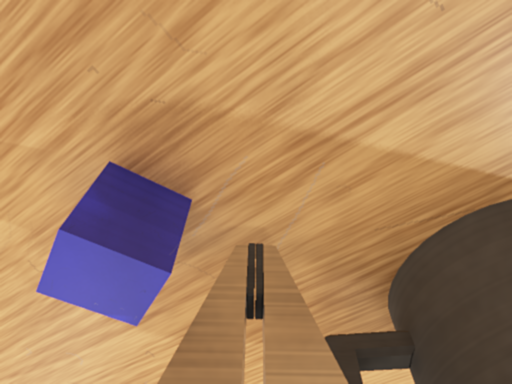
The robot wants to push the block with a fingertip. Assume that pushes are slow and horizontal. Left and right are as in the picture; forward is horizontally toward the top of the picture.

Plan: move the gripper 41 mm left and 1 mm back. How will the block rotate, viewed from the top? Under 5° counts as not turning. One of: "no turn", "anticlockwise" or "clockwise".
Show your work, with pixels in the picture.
The push goes from (255, 254) to (121, 255).
In the picture, it goes mostly left.
The center of mass is at (122, 240). Projected to the push's height, it's at (125, 234).
The push's line passes below the center of mass.
Pushing left, below the center of mass, turns it clockwise.
Answer: clockwise
